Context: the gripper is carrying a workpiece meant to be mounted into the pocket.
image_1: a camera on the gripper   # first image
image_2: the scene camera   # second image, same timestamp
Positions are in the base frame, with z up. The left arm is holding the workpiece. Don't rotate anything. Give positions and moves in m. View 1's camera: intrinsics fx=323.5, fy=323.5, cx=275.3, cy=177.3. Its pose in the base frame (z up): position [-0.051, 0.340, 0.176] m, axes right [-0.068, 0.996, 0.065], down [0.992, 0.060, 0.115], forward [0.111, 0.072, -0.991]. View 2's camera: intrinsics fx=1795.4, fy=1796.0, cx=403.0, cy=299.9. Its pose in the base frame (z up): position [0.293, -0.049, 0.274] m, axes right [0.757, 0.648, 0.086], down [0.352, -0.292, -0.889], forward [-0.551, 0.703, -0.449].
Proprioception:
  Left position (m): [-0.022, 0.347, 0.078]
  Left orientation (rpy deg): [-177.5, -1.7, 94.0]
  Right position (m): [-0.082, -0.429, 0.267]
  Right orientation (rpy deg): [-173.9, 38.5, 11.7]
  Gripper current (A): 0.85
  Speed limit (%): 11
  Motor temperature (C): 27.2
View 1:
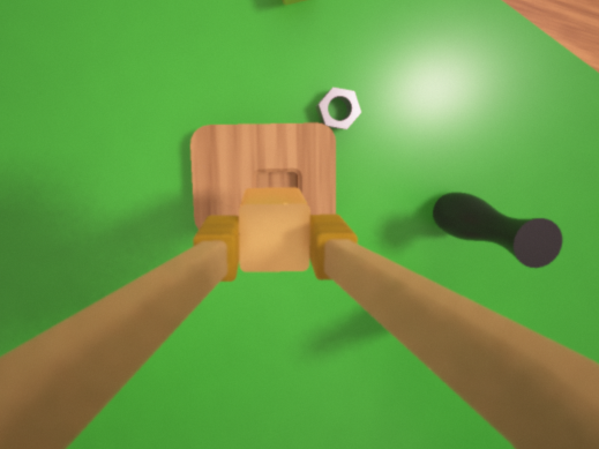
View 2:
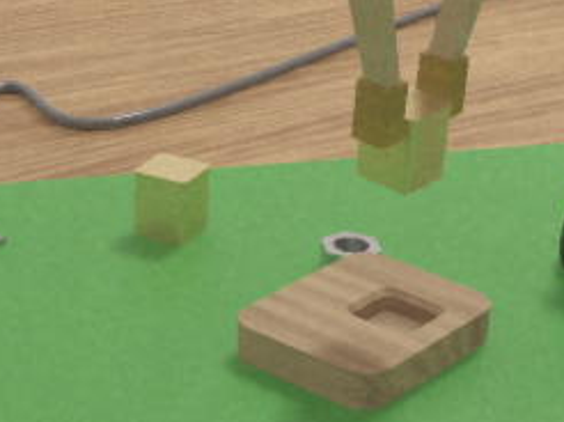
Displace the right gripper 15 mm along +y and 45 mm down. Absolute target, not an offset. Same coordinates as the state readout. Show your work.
Now at [-0.082, -0.429, 0.267]
Move by [0.000, 0.015, -0.045]
x: -0.082 + 0.000 = -0.082
y: -0.429 + 0.015 = -0.414
z: 0.267 - 0.045 = 0.222
Final answer: [-0.082, -0.414, 0.222]
